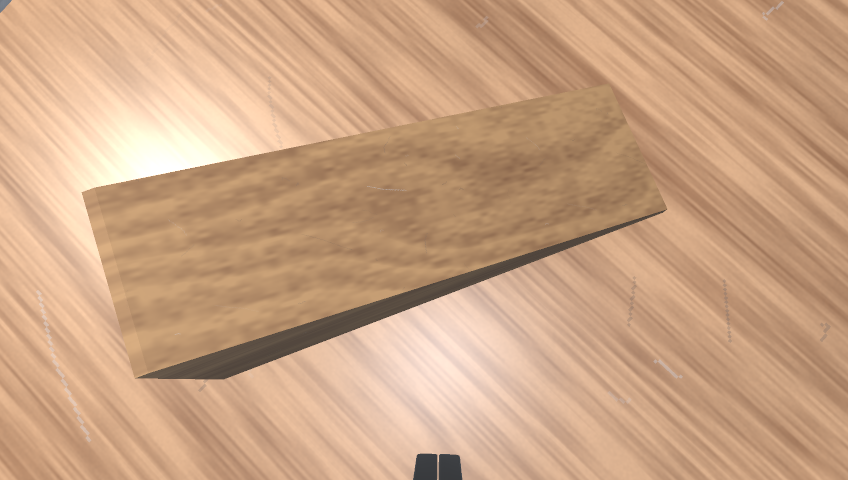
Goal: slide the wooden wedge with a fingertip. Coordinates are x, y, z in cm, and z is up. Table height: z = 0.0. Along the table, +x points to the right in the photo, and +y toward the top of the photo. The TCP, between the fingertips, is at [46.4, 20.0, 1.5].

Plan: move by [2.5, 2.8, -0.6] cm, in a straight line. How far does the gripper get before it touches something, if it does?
All the way

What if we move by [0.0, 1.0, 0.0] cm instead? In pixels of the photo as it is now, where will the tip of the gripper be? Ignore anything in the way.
[437, 411]
